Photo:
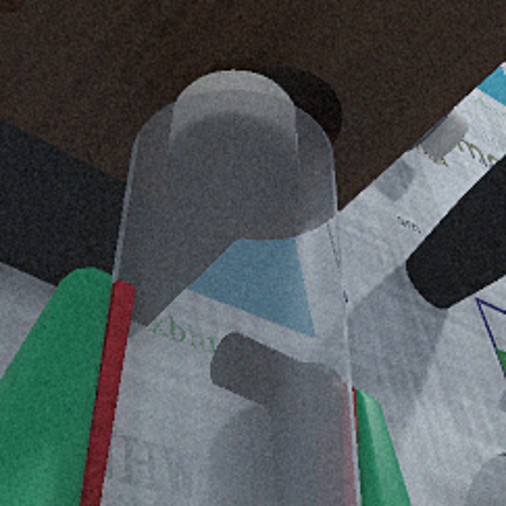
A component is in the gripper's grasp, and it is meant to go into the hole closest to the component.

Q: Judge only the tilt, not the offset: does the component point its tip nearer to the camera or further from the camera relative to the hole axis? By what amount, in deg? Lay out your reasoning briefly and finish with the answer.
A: If it were straight, the component would be seen about 39° from end-on
It's seen about 43° from end-on
Its back end leans 43 - 39 = 4° further from the camera, so its tip points nearer to the camera
Answer: 4° nearer

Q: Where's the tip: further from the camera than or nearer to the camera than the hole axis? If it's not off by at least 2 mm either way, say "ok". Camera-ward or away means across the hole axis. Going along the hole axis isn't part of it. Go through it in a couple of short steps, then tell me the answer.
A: Tip at (234,114), hole at (274,122)
Gap along the axis ≈ 0.9 mm
Pushed straight in, it lands at (234,110)
Its miss has a component of 15.6 px nearer to the camera
Scale that way ≈ 6.0 px/mm
Offset = 15.6 / 6.0 = 2.6 mm
Answer: Nearer

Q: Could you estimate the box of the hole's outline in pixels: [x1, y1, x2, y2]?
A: [205, 66, 342, 173]

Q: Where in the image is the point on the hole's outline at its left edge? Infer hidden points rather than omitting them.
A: (205,128)

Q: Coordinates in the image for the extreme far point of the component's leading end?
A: (239,155)

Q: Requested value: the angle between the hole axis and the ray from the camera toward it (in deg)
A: 39

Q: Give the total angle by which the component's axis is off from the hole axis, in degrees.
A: 6
